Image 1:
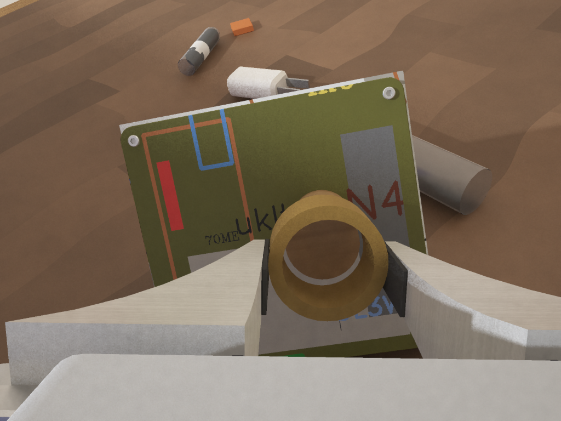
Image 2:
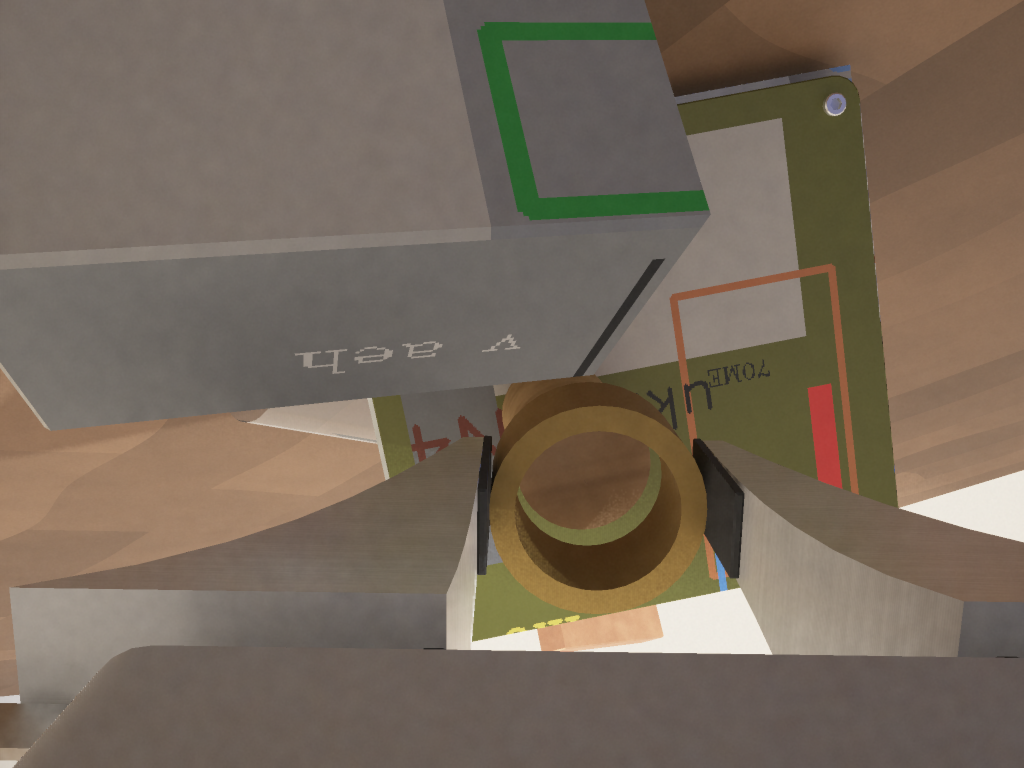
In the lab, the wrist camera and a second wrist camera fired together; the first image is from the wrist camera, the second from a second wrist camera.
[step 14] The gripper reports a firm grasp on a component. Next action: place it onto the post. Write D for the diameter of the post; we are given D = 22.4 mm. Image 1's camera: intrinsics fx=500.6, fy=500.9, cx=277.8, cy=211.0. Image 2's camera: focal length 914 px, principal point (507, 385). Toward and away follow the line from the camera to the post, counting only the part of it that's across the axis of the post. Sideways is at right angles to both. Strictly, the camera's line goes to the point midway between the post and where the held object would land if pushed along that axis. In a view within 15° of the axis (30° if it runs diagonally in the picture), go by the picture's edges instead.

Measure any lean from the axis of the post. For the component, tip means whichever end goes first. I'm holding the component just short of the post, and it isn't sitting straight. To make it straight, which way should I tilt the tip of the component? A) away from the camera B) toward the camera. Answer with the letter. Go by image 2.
B
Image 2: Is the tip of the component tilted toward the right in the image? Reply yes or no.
yes
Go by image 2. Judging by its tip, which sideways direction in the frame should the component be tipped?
Left
